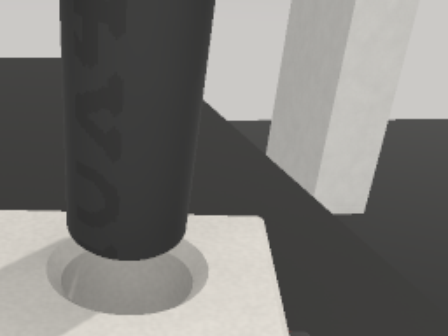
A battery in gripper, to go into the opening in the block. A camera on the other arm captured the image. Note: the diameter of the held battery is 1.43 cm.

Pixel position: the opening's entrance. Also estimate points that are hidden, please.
(127, 266)

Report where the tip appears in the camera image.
(126, 225)

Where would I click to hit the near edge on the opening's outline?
(126, 306)

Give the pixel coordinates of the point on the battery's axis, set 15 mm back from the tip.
(132, 101)

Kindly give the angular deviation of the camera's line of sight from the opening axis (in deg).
58

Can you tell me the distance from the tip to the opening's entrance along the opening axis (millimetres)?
3.4

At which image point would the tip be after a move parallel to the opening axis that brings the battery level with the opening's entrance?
(125, 250)

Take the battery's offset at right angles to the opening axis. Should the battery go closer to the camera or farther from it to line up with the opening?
Closer

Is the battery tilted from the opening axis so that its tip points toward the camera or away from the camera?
away

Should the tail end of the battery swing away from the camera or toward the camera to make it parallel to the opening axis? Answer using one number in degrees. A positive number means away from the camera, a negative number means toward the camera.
6

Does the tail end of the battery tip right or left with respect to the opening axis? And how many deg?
1° right

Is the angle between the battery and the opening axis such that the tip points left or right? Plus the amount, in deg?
1° left
